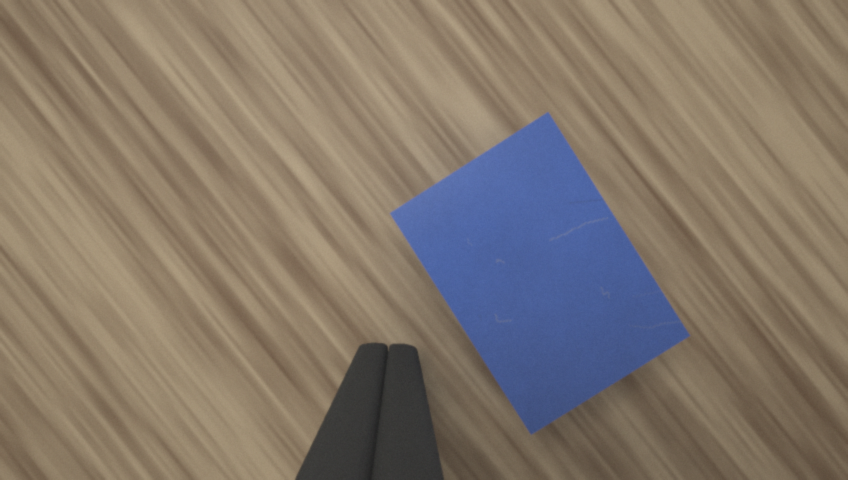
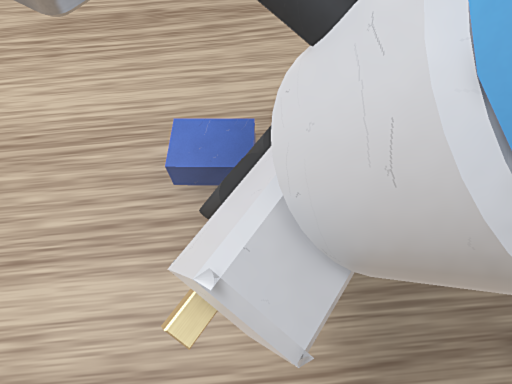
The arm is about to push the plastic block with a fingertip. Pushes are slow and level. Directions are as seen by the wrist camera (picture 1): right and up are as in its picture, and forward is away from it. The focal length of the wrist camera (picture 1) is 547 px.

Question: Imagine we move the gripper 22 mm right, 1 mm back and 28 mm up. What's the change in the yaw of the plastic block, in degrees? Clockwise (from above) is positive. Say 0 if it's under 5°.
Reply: 21
